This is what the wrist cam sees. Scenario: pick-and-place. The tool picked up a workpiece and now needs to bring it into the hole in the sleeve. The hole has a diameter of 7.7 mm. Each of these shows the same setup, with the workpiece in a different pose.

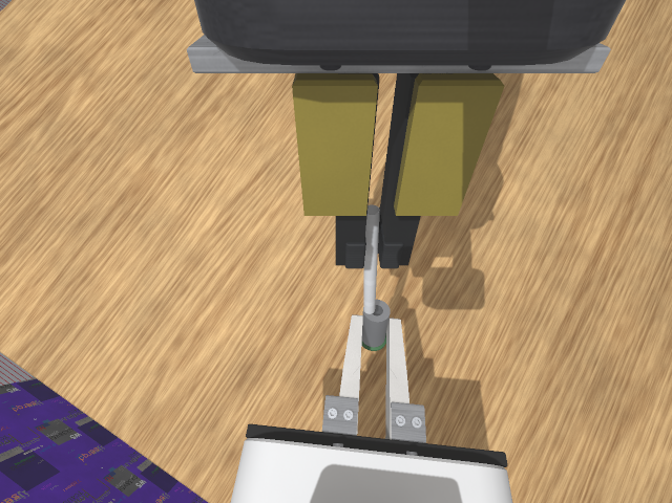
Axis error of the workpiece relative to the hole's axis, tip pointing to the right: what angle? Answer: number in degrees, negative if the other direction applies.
3
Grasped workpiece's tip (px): (369,309)
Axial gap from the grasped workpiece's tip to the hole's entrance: 4.7 mm

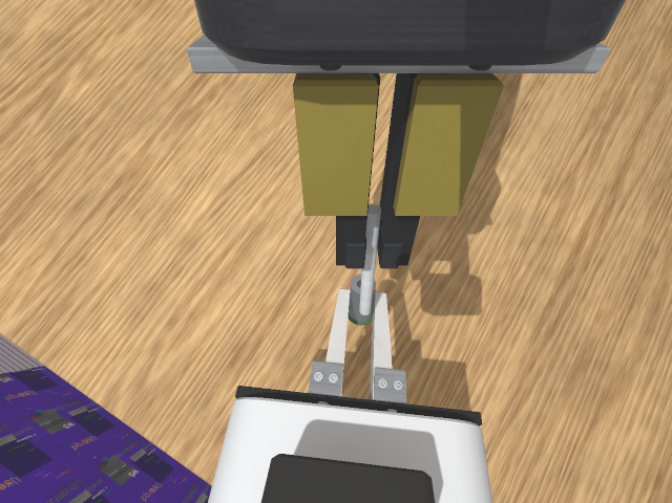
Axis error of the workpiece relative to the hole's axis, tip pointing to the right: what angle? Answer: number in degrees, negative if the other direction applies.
1
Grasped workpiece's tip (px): (365,310)
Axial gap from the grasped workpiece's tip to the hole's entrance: 0.2 mm

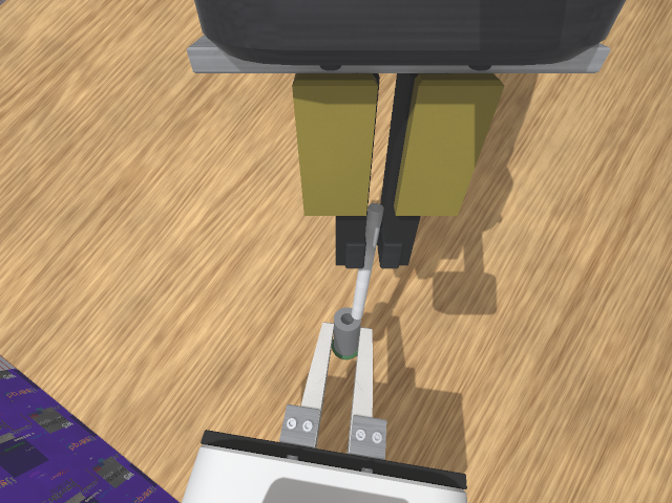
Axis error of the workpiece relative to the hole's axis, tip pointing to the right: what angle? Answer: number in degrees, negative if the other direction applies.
-3
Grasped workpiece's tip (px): (356,314)
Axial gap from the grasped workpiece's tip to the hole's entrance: 4.5 mm

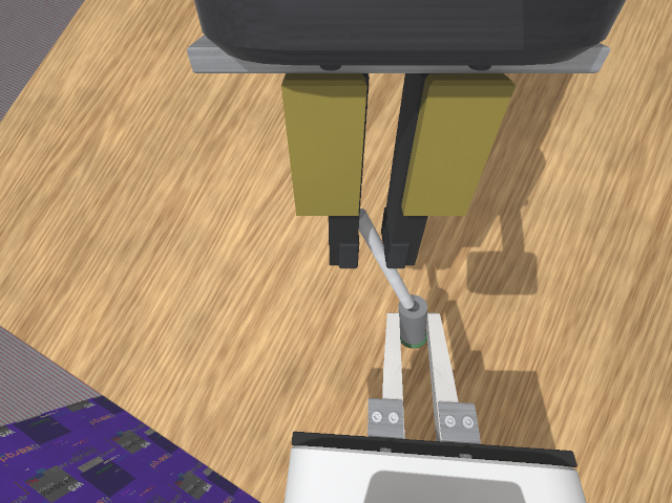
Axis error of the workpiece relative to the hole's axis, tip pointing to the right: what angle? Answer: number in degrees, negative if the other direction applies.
16
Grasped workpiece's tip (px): (408,303)
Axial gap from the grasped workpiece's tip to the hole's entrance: 1.3 mm

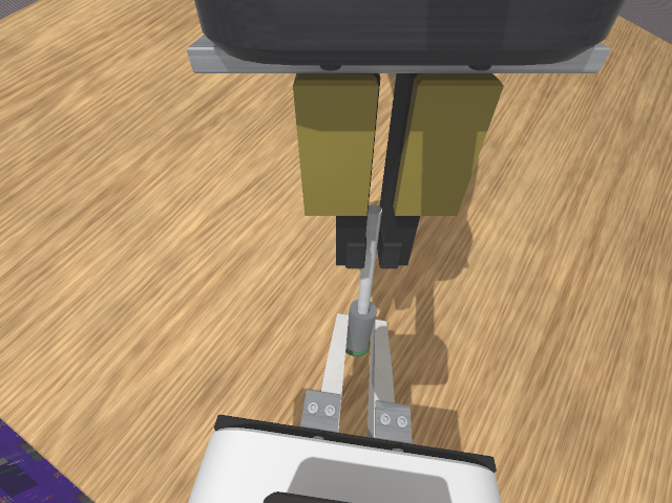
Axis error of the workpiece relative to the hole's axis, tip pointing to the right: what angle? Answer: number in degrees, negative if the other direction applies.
4
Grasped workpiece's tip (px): (363,309)
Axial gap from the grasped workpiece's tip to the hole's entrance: 0.8 mm

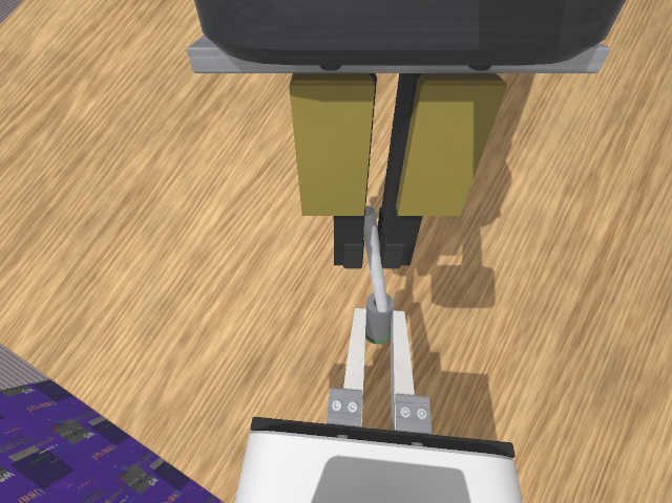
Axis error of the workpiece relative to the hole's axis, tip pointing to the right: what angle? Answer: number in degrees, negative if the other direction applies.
8
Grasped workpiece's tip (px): (382,307)
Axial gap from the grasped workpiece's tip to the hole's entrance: 1.2 mm

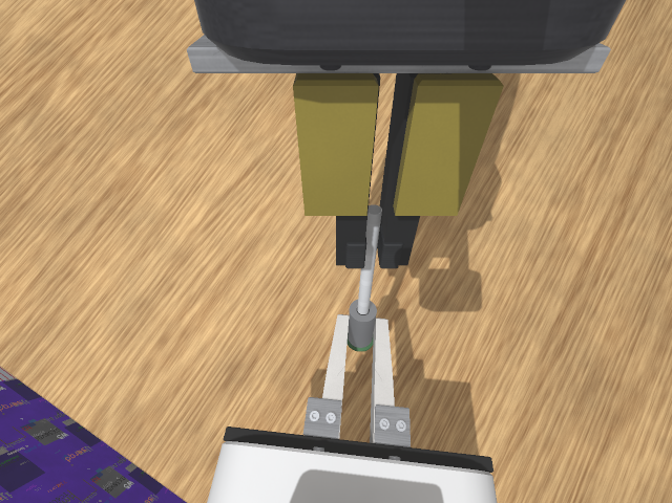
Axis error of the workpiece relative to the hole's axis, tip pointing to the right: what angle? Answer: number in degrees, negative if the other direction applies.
0
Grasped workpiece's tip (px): (363,309)
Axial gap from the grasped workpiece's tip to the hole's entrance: 0.2 mm

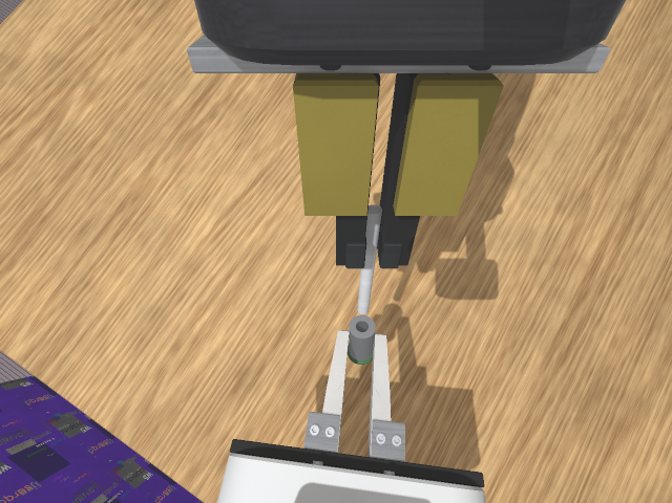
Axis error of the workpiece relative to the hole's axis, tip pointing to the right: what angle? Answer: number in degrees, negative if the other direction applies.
-2
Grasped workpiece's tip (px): (363,309)
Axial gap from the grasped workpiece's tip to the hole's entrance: 13.4 mm
